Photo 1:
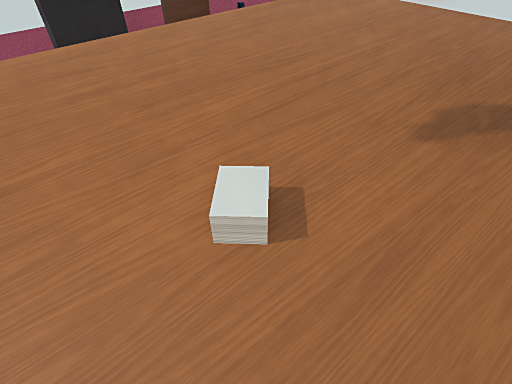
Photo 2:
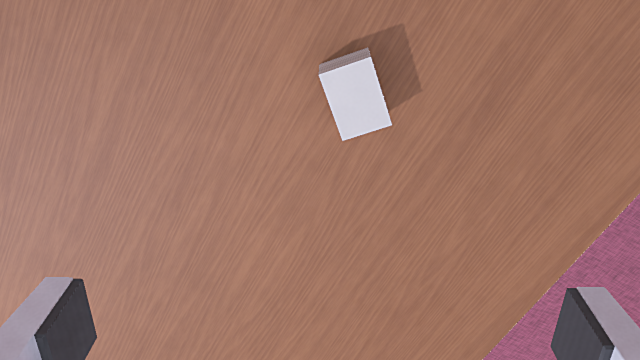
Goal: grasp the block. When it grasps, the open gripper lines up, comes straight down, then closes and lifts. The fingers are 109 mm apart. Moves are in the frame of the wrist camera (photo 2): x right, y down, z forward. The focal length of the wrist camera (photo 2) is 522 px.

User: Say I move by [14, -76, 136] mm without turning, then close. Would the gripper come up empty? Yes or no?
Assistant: No
